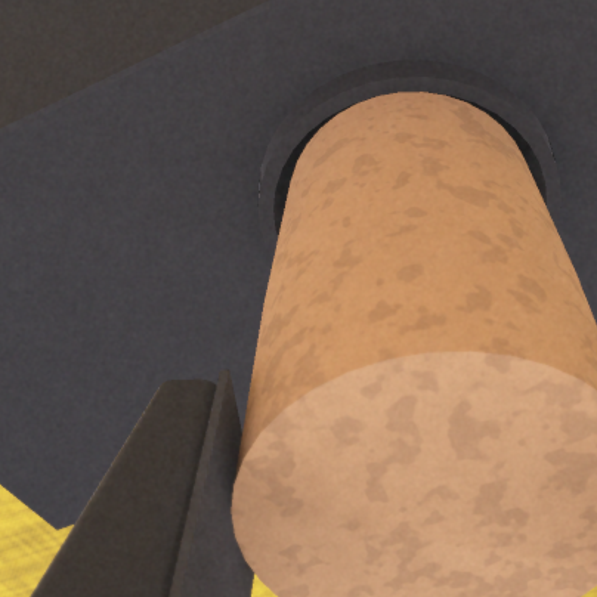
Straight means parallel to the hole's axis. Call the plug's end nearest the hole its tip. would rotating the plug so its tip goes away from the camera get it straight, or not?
no
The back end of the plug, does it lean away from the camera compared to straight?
No
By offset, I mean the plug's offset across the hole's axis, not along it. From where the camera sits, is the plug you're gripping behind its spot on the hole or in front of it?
In front
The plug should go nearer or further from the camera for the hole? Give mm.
Further, 2.1 mm.
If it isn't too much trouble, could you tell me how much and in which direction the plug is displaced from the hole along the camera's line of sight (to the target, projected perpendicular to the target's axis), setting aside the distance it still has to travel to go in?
2.1 mm toward the camera
